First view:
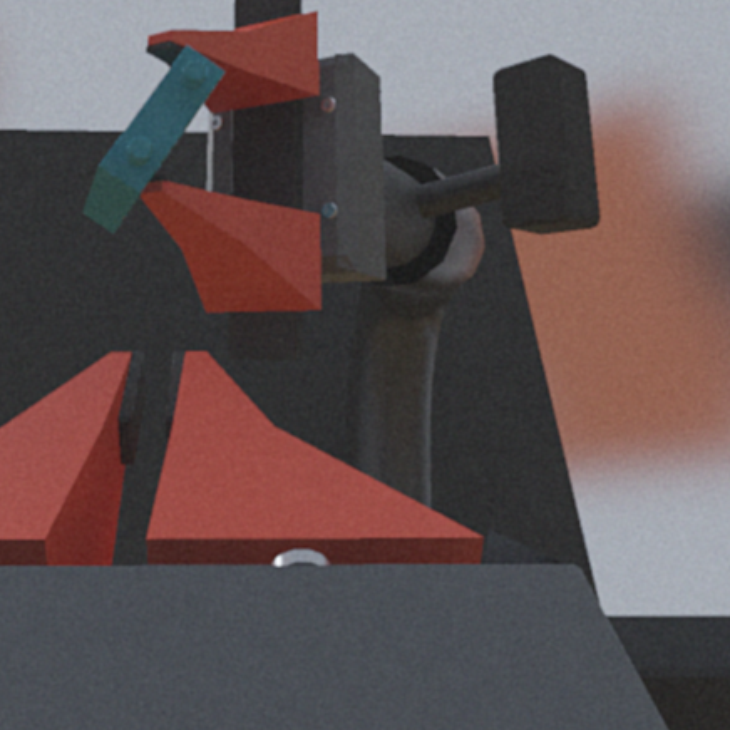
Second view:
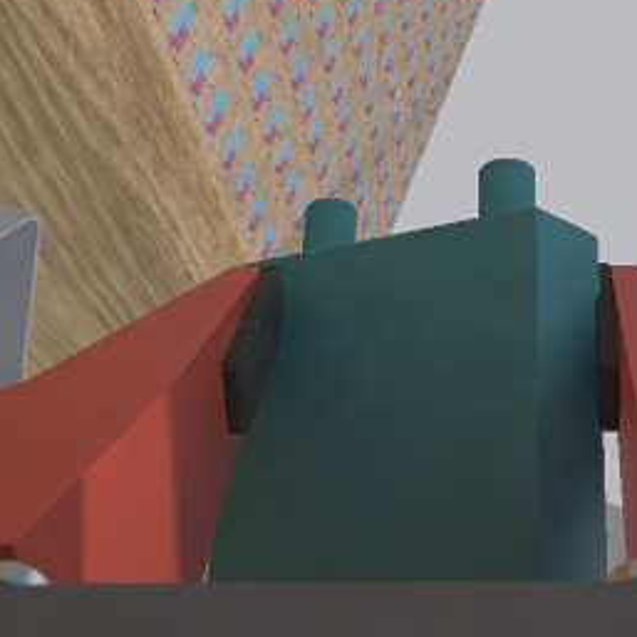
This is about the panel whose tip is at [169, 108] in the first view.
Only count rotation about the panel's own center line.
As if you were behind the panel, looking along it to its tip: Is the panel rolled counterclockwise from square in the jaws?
Yes

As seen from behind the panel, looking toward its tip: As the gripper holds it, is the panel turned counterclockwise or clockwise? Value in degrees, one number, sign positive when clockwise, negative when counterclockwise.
-32

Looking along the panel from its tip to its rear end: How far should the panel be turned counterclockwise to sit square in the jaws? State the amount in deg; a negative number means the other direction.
32
